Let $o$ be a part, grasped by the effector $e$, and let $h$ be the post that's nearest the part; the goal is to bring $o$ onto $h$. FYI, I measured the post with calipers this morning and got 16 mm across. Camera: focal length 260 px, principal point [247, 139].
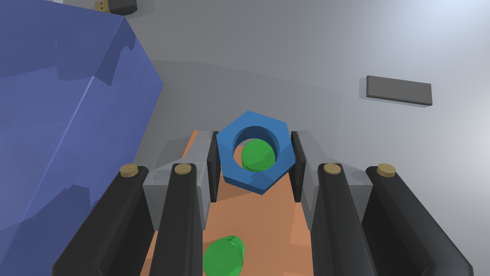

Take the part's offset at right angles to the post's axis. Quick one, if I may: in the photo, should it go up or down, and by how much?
Up, 3 mm

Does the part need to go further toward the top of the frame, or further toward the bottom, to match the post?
Further toward the top

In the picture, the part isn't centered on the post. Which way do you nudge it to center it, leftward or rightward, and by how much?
Rightward, 2 mm

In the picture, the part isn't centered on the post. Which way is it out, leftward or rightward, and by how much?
Leftward, 2 mm
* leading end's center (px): [254, 158]
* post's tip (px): [259, 155]
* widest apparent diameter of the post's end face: 33 px
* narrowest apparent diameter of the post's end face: 32 px
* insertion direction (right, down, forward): [0.00, 0.32, 0.95]
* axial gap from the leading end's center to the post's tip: 8 mm
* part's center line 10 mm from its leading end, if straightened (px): [254, 151]
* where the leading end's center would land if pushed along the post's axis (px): [253, 163]
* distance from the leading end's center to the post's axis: 4 mm
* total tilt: 1°
